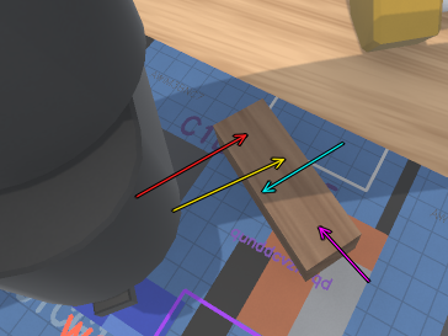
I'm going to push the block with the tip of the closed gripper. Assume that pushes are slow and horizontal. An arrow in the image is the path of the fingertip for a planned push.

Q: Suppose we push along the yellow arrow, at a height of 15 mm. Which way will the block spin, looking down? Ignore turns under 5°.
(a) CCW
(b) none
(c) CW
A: c
